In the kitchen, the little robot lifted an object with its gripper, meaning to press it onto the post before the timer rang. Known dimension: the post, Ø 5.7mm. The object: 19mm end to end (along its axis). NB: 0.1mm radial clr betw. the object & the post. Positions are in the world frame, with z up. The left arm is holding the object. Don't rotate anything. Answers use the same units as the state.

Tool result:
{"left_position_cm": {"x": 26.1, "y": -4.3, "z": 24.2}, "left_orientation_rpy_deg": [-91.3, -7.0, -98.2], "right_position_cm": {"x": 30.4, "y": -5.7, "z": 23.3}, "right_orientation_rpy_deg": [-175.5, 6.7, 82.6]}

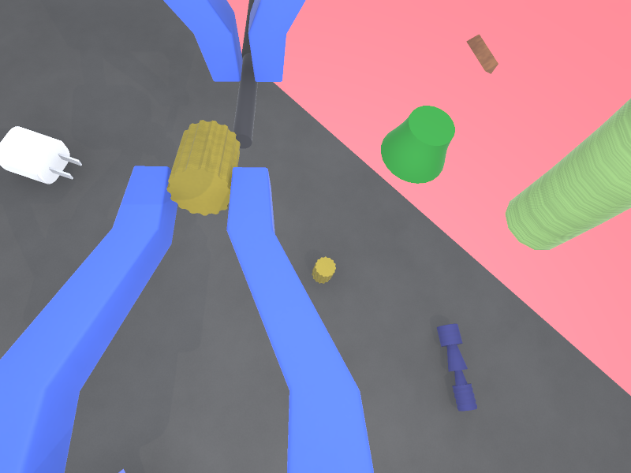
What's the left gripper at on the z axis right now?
24.2 cm
